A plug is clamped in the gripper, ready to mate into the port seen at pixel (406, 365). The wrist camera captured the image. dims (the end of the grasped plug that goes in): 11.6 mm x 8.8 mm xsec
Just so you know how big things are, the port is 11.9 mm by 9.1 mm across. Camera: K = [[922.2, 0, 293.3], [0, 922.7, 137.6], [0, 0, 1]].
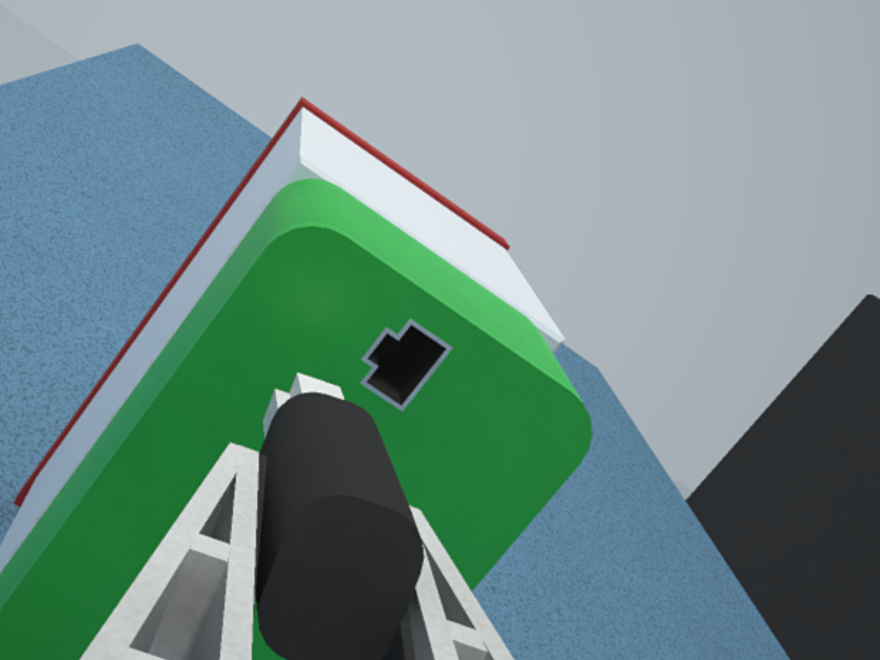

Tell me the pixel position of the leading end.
[304, 416]

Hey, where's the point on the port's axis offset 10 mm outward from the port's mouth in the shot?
[413, 394]

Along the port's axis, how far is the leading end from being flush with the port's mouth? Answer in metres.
0.0128 m

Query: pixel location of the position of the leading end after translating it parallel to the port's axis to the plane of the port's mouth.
[305, 376]

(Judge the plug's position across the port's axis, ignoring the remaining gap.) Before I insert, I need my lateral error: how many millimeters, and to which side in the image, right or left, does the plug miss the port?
16.1 mm, left

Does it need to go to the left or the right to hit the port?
right

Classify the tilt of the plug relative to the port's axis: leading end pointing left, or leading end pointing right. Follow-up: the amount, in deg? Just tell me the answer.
Left, 6°

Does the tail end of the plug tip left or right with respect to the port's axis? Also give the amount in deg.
Right, 6°

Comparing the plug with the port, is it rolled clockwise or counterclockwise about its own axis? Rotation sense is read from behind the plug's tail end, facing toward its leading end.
Counterclockwise

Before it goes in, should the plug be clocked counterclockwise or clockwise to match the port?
clockwise

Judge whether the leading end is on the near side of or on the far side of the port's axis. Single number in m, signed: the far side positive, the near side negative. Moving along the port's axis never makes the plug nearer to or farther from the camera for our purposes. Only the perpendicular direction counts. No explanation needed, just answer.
0.0002

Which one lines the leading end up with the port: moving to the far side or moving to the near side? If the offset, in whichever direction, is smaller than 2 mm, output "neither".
neither

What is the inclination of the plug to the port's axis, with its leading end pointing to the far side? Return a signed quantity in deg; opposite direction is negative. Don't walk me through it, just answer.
5

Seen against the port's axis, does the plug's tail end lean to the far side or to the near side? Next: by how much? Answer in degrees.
Near side, 5°

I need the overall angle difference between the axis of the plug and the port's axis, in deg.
8°
